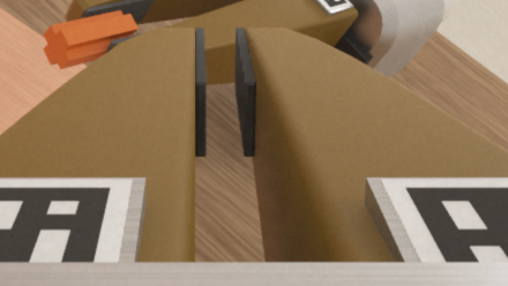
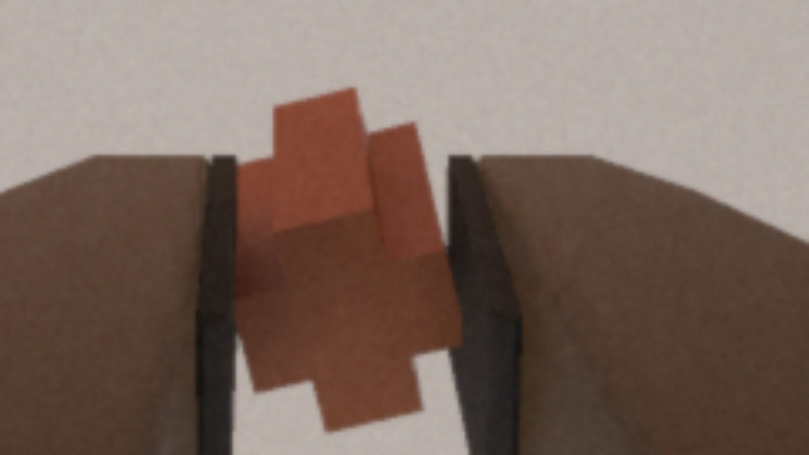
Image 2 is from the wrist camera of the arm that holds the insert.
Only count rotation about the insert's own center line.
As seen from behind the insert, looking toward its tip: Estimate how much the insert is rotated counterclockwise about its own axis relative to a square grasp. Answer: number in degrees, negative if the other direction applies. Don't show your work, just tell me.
14

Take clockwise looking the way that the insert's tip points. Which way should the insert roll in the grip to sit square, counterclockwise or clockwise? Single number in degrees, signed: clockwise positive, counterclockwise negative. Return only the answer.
14

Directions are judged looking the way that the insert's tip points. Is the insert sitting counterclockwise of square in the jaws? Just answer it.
yes
